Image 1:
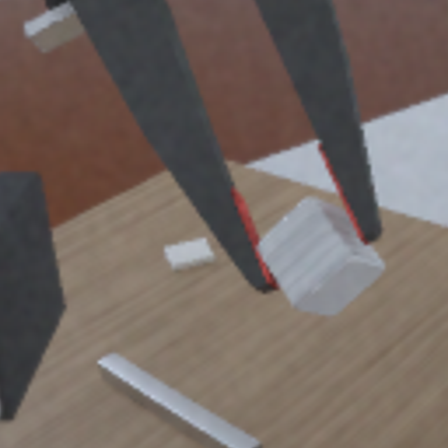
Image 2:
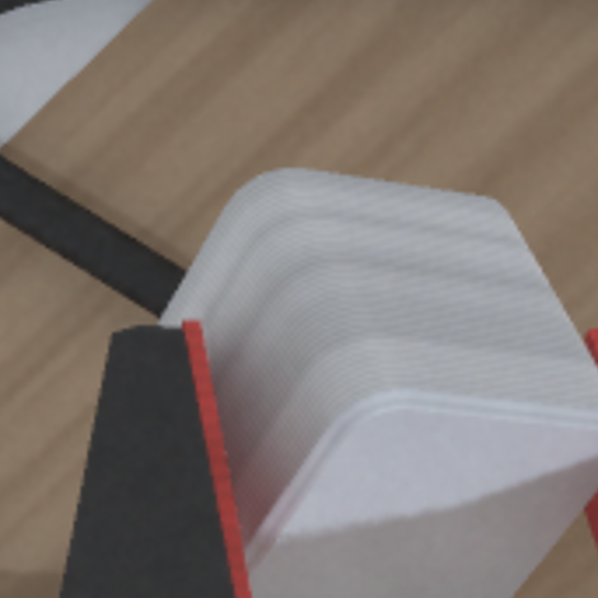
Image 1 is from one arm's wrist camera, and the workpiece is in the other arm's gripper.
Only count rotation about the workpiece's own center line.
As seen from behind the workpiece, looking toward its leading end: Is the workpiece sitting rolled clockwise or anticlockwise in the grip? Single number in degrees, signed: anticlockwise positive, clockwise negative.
-16
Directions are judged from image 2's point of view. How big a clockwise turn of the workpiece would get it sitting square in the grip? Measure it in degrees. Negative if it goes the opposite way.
-16
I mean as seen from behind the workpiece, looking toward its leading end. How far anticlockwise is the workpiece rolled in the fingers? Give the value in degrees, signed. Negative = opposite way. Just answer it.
-16
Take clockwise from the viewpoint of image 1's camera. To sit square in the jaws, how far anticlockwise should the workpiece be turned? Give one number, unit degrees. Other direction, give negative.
-16
